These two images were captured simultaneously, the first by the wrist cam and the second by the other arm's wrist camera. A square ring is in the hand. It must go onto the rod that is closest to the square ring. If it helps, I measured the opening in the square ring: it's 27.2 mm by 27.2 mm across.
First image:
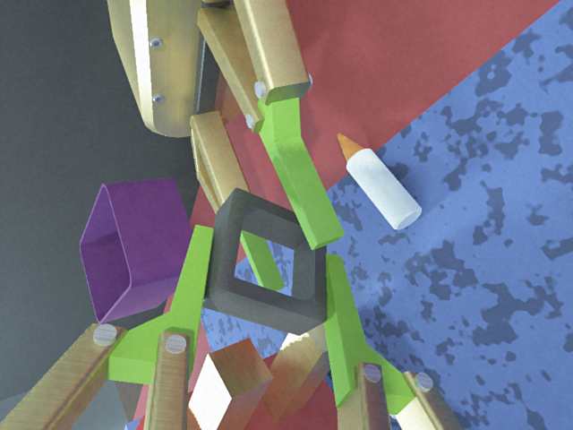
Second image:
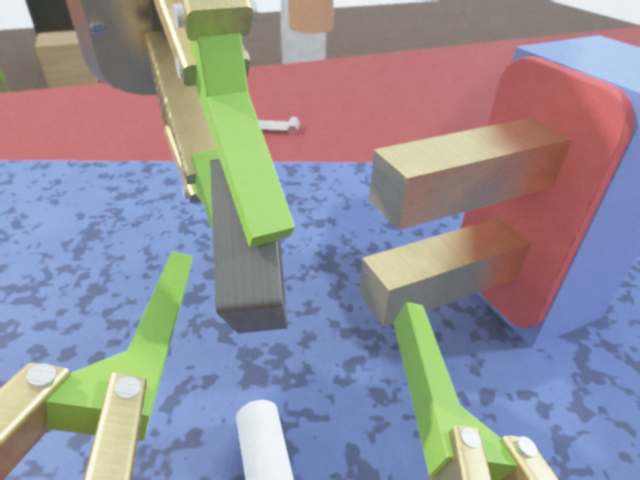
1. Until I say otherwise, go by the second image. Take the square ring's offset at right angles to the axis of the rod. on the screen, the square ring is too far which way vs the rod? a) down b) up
a

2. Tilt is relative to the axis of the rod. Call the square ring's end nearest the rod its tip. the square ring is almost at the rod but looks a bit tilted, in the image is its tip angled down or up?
its tip is angled down.

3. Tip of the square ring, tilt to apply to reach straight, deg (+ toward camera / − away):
-17°

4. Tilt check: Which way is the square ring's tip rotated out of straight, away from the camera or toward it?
The tip is rotated 17° toward the camera.

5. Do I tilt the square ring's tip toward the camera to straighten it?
No.

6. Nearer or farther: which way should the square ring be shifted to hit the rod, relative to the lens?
Farther

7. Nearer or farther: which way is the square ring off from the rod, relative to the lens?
Nearer

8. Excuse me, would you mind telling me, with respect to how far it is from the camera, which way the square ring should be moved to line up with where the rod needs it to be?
Farther from the camera
